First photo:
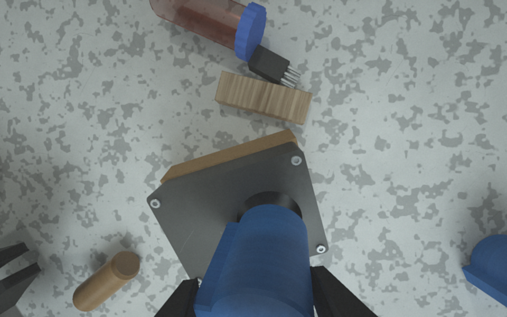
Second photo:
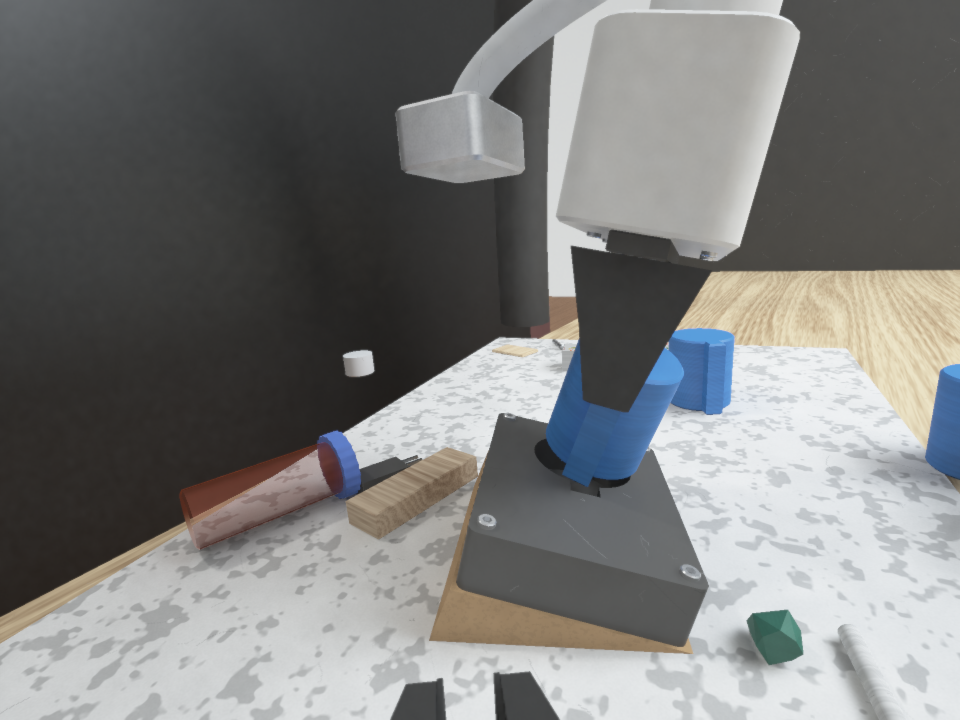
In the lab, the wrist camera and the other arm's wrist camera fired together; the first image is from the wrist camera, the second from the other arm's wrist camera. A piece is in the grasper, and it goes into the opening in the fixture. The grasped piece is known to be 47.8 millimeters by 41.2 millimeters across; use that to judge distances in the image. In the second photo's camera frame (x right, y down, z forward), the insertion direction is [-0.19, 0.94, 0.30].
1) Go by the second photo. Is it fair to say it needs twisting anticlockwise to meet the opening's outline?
Yes
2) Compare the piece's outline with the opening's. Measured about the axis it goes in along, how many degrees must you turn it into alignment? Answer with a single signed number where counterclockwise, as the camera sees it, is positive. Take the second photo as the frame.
+15.3 degrees
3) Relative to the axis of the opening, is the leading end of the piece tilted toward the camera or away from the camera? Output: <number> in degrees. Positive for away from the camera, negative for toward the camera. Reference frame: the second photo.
+11.1
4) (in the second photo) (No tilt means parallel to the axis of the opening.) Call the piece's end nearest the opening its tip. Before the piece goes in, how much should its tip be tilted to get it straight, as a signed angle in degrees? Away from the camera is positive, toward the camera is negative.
-11.1°
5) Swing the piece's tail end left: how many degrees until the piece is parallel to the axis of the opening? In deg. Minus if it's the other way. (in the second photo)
+5.6
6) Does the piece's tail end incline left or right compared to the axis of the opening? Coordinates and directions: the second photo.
Right
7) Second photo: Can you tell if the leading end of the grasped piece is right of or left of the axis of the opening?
Right
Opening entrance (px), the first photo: (269, 220)
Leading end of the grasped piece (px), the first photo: (272, 230)
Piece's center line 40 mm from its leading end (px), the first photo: (262, 303)
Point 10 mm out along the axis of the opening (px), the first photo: (270, 231)
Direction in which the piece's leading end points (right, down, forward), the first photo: [0.16, -0.40, 0.90]
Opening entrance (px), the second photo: (582, 460)
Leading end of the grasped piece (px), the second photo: (591, 447)
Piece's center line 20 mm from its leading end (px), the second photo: (607, 409)
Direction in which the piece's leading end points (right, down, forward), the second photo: [-0.22, 0.84, 0.49]
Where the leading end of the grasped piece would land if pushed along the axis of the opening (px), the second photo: (587, 461)
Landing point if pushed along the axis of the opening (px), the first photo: (271, 223)
